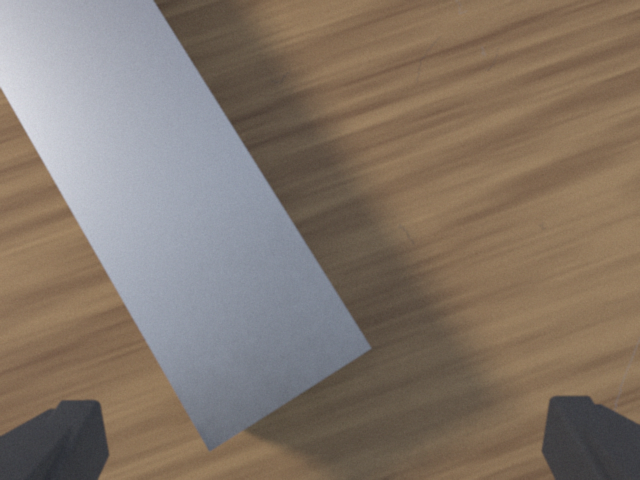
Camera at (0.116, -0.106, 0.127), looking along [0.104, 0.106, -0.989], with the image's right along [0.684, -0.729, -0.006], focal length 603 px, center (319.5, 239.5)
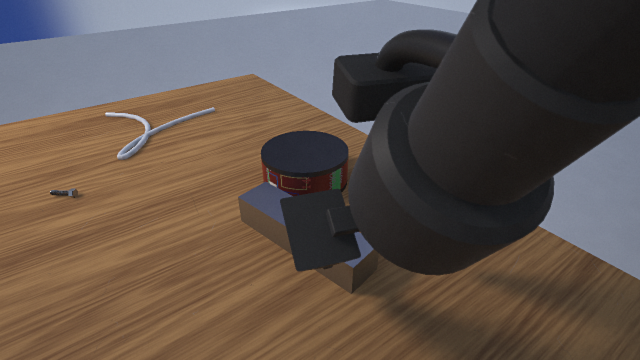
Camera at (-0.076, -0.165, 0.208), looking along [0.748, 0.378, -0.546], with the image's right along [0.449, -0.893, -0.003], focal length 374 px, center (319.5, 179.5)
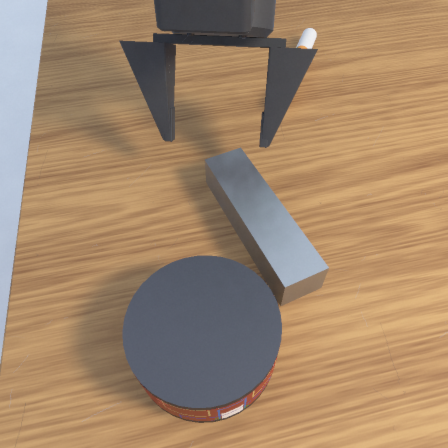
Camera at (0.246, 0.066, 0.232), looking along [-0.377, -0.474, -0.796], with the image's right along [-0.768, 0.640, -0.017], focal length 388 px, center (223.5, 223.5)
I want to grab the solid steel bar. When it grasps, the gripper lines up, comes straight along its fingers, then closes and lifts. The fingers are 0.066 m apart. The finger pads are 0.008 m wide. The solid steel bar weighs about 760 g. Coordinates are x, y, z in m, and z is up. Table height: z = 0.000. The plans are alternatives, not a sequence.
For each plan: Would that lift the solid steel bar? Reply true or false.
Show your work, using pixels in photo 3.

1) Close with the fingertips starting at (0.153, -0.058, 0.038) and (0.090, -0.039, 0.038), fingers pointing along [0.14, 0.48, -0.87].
Open fingertips: (215, 214) and (305, 184)
Their height above the table: 0.038 m
Way in: clear.
Between the pads: nothing. They close 0.012 m short of it.
Answer: false

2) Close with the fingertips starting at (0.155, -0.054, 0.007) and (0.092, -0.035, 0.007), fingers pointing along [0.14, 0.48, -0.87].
Open fingertips: (218, 247) and (301, 217)
Their height above the table: 0.007 m
Way in: clear.
The fingers overlap it by 0.024 m from their tips.
Width at the pads: 0.031 m
Once gripped, the pads press on it head-on.
Weight: about 760 g
Center of mass: (258, 219)
The pads can hold that.
Answer: true

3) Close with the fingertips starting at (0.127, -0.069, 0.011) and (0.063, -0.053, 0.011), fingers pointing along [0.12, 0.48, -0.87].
Open fingertips: (234, 211) and (310, 182)
Their height above the table: 0.011 m
Way in: a finger hits the solid steel bar at (221, 186).
Answer: false

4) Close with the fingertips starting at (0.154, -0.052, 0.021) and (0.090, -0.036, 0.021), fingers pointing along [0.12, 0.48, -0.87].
Open fingertips: (220, 237) and (304, 203)
Their height above the table: 0.021 m
Way in: clear.
The fingers overlap it by 0.008 m from their tips.
Width at the pads: 0.030 m
Once gripped, the pads press on it head-on.
Weight: about 760 g
Center of mass: (258, 219)
The pads can hold that.
Answer: true

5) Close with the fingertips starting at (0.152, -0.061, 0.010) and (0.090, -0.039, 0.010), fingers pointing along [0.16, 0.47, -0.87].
Open fingertips: (215, 236) and (300, 210)
Their height above the table: 0.010 m
Way in: clear.
The fingers overlap it by 0.020 m from their tips.
Width at the pads: 0.032 m
Once gripped, the pads press on it about 5° from head-on.
Weight: about 760 g
Center of mass: (258, 219)
The pads can hold that.
Answer: true

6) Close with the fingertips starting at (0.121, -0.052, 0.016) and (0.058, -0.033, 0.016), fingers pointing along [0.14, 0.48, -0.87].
Open fingertips: (256, 216) and (336, 188)
Their height above the table: 0.016 m
Way in: a finger hits the solid steel bar at (243, 199).
Answer: false
